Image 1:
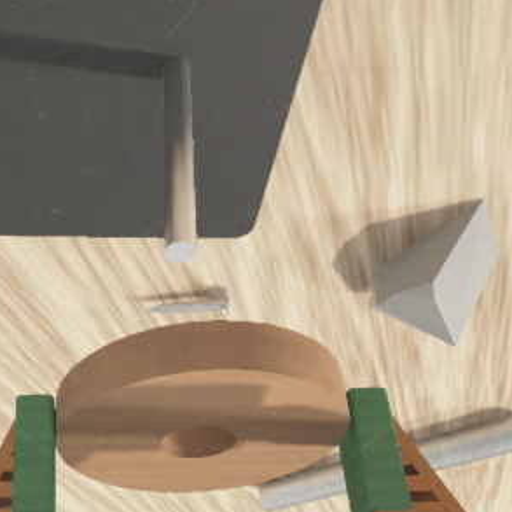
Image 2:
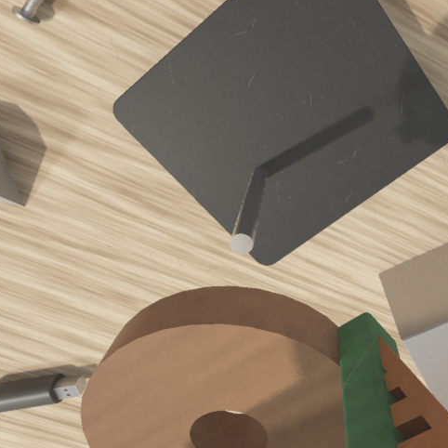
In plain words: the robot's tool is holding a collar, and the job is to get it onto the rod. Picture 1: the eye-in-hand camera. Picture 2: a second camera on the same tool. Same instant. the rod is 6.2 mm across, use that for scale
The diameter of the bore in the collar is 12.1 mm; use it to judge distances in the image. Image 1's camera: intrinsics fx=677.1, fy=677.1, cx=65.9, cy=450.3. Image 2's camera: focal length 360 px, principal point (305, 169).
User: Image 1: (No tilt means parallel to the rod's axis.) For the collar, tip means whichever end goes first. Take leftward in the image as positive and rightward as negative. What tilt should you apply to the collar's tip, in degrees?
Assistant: -3°
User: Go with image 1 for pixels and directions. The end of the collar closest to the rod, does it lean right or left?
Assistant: It leans left.
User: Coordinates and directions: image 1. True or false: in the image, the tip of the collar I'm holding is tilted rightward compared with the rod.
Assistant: False
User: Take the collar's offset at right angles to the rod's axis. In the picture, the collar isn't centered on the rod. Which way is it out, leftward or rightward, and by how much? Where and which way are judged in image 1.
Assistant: Rightward, 1.6 mm
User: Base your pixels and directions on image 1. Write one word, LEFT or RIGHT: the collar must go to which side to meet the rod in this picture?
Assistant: LEFT
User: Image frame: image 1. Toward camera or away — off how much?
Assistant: 7.6 mm toward the camera.
